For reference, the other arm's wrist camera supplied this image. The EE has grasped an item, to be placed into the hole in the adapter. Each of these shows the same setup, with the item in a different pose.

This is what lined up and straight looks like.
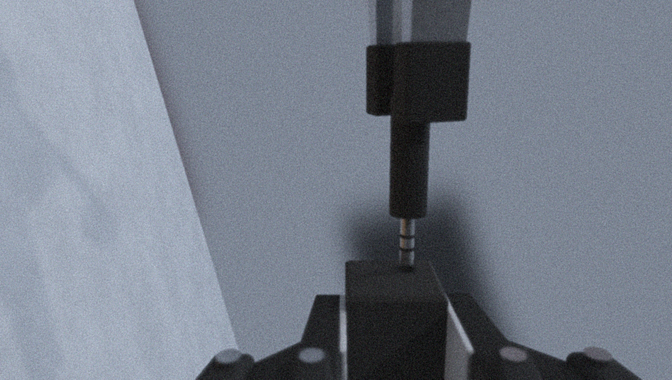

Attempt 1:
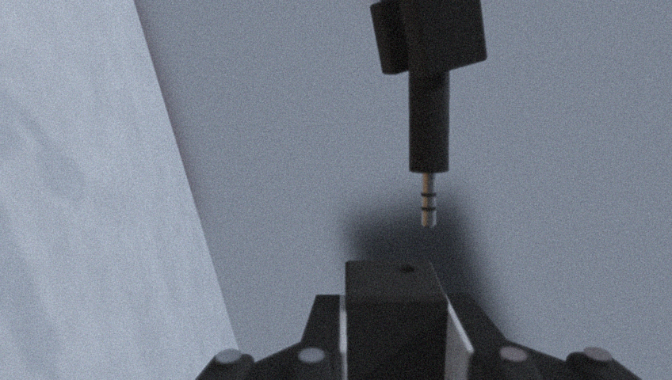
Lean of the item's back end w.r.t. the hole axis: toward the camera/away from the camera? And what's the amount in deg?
Away, 4°

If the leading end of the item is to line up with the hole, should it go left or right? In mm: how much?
Left, 5.2 mm
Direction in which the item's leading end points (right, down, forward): [0.04, 0.98, 0.20]

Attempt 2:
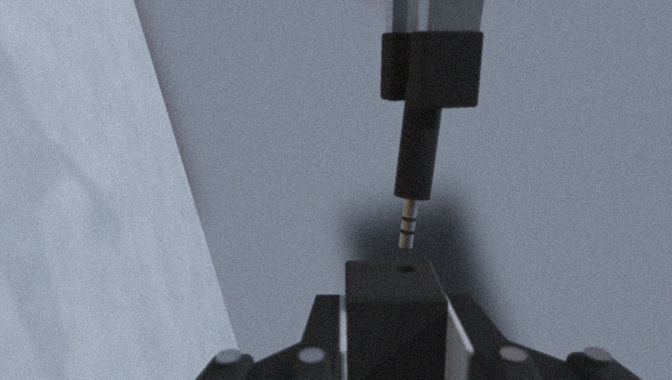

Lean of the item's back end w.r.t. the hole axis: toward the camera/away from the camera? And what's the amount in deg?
Away, 6°

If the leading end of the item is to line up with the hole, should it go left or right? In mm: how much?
Right, 0.4 mm
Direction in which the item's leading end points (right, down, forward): [-0.10, 0.98, 0.18]

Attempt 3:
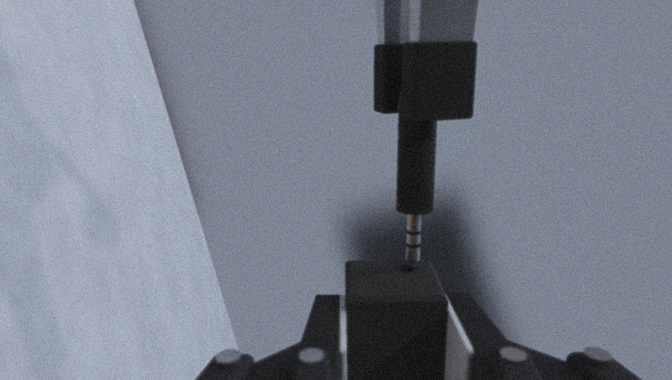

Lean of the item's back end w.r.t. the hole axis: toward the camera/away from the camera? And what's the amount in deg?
Away, 2°

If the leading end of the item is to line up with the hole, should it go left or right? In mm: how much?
Left, 1.6 mm
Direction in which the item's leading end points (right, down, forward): [0.01, 0.97, 0.24]

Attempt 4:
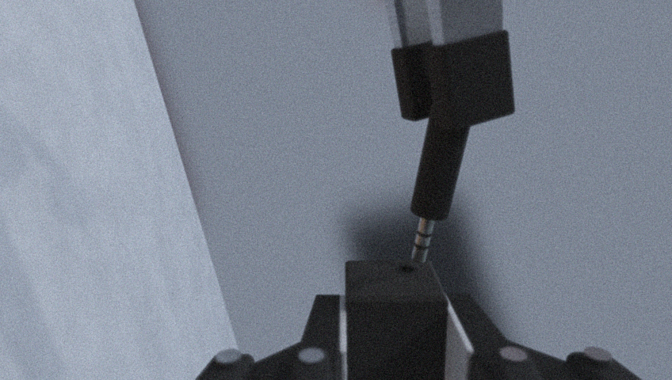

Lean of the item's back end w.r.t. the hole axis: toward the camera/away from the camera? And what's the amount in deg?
Toward, 7°

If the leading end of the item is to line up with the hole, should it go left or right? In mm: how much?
Left, 2.9 mm
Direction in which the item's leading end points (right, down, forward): [-0.13, 0.91, 0.39]

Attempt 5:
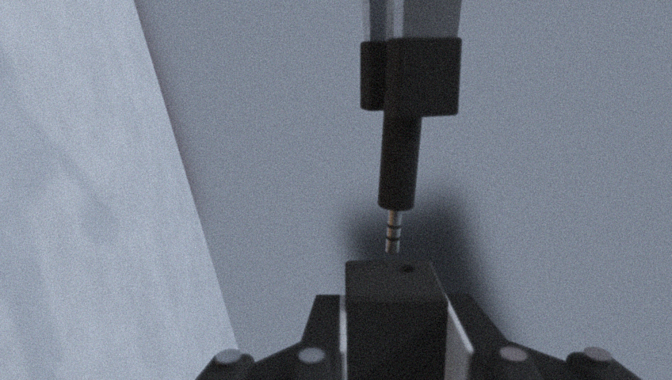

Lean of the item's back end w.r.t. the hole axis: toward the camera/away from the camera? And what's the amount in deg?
Toward, 4°

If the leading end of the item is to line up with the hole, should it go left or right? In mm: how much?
Right, 3.9 mm
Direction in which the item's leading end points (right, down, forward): [-0.03, 0.94, 0.34]
